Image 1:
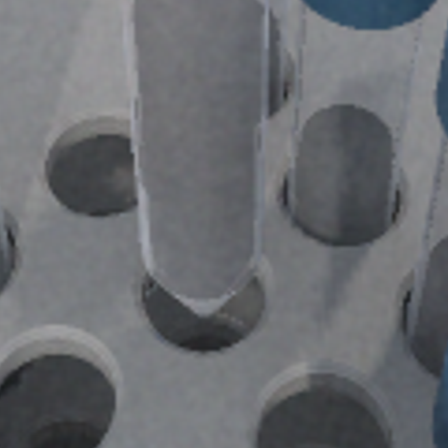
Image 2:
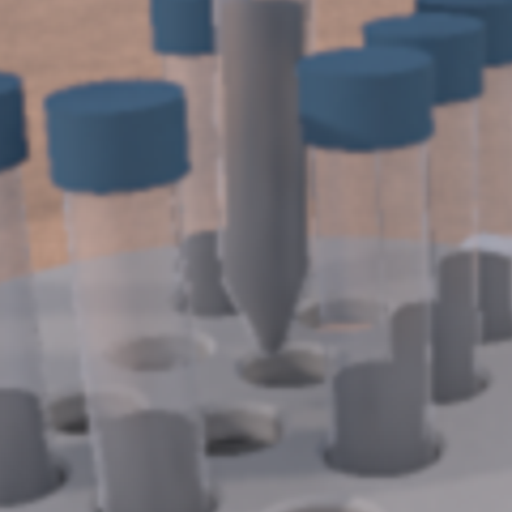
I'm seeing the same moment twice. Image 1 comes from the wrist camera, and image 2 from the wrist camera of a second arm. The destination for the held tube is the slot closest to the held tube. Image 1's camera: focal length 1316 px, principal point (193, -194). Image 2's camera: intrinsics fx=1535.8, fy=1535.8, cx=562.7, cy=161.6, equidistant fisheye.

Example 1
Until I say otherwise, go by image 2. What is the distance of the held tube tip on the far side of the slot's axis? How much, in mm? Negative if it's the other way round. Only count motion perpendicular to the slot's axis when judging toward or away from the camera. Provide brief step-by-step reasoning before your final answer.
Image 2: tip at (271, 354), slot at (291, 364)
Image 1: tip at (204, 302), slot at (204, 286)
Let g be the gap along the axis, d the offset away from image 2's camera, and s the offset to the right in image 2
s ≈ -2.9 mm
In image 2 it looks 1.7 mm out along the axis: 0.92 g + 0.4 d = 1.7
In image 1 it looks 0.0 mm across the axis (right is positive): -0.87 d + 0.49 s = 0.0
Solving: g = 2.6 mm, d = -1.6 mm
=> -1.6
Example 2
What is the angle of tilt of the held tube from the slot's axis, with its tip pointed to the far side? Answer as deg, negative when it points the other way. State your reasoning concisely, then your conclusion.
If it were straight, the held tube would be seen about 67° from end-on
It's seen about 68° from end-on
Its tail end leans 68 - 67 = 1° to the far side, so its tip points to the near side
=> -1
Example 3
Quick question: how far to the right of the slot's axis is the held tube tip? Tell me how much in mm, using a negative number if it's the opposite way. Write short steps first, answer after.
Tip at (271, 354), slot at (291, 364)
Gap along the axis ≈ 2.5 mm
Pushed straight in, it lands at (272, 369)
Its miss has a component of 19.3 px left
Scale that way ≈ 6.6 px/mm
Offset = 19.3 / 6.6 = 2.9 mm
=> -2.9
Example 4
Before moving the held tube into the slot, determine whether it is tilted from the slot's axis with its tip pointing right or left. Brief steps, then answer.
Tip at (271, 354)
50 mm back along its center line: (263, 23)
If it were straight, that would be at (251, 25)
The difference has a component of 12.5 px right
At about 7.07 px/mm, that's 12.5 / 7.07 = 1.8 mm
Its tail end leans asin(1.8 / 50) = 2° that way, so its tip points left
=> left
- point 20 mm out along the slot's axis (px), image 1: (202, 198)
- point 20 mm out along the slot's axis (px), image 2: (283, 239)
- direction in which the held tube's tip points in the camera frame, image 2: [-0.03, 0.97, 0.25]
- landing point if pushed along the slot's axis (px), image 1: (204, 312)
